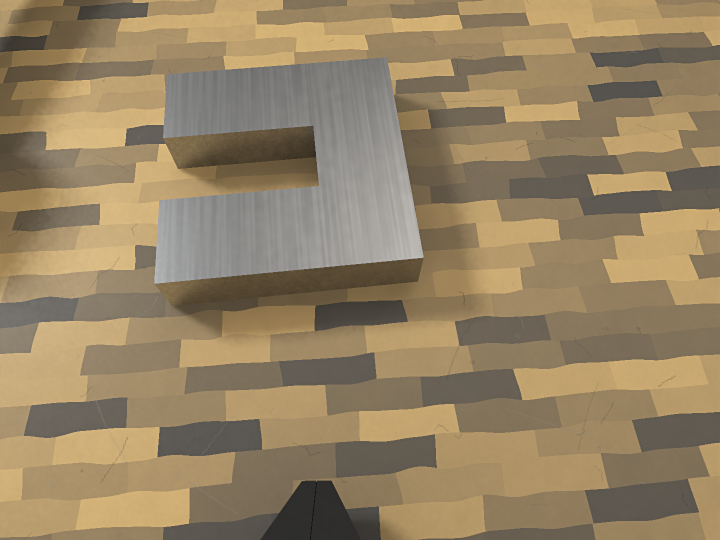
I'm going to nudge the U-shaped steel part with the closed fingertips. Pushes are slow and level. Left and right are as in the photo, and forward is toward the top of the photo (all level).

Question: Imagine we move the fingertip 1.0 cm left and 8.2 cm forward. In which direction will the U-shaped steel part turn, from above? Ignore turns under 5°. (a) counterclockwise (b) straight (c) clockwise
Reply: b

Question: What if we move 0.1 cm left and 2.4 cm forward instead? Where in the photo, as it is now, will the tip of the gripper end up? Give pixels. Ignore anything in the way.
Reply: (317, 407)
